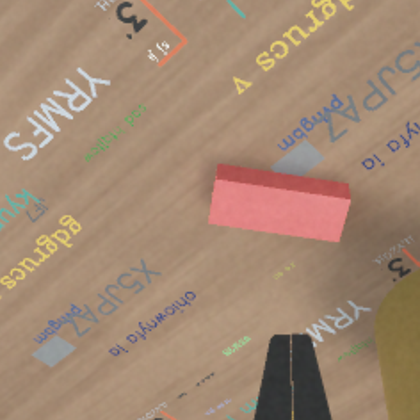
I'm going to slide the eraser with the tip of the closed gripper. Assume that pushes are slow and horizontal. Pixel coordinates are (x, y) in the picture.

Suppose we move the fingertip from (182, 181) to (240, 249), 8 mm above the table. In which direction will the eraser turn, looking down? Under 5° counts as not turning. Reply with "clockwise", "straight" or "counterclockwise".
counterclockwise
